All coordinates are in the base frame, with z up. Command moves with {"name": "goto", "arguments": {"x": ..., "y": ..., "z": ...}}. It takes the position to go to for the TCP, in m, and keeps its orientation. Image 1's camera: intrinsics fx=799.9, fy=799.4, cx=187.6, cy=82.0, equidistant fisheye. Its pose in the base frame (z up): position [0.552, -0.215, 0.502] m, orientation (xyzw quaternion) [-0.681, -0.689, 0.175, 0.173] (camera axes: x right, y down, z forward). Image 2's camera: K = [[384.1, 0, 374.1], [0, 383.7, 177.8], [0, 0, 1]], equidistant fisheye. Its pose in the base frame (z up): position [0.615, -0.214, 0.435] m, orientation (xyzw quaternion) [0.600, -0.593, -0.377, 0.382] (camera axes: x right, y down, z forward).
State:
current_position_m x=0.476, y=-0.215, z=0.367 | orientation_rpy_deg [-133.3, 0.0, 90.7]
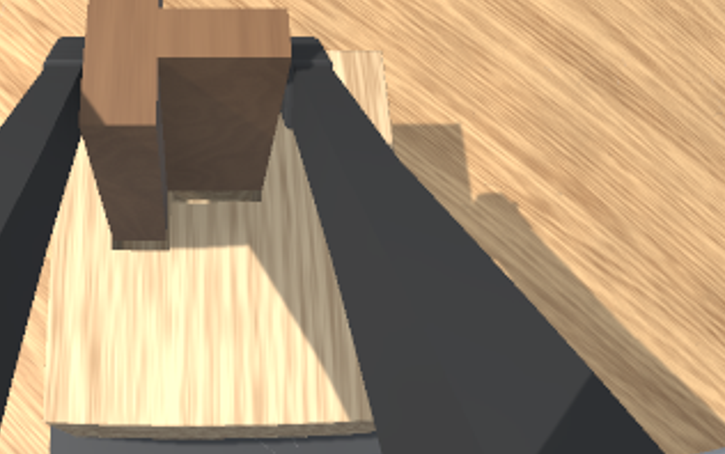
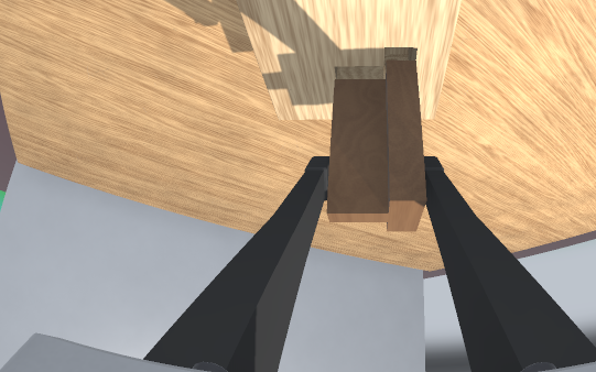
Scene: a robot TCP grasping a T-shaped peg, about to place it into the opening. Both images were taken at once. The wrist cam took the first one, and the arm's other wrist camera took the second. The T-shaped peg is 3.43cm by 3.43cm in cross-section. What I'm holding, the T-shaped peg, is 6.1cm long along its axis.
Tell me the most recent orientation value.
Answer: [-133.3, 0.0, 90.7]
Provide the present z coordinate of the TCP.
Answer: 0.367
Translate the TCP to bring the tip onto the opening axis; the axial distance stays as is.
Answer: {"name": "goto", "arguments": {"x": 0.475, "y": -0.215, "z": 0.367}}
